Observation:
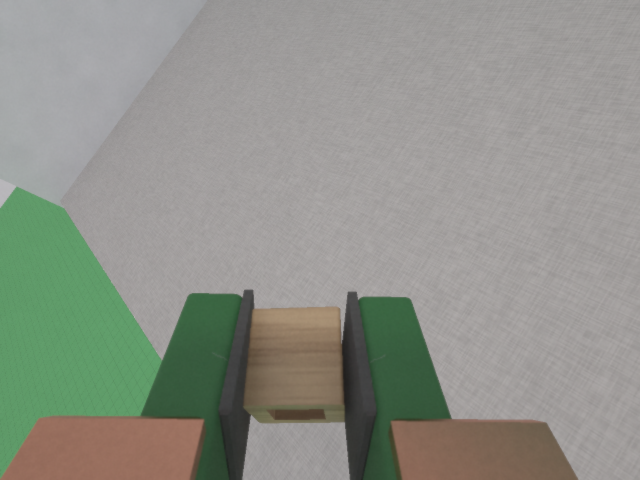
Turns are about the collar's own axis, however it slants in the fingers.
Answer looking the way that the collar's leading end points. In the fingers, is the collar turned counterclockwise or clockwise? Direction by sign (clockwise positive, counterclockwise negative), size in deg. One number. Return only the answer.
-6
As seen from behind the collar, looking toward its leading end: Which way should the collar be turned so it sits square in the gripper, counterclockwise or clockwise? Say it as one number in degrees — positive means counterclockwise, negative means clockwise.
-6
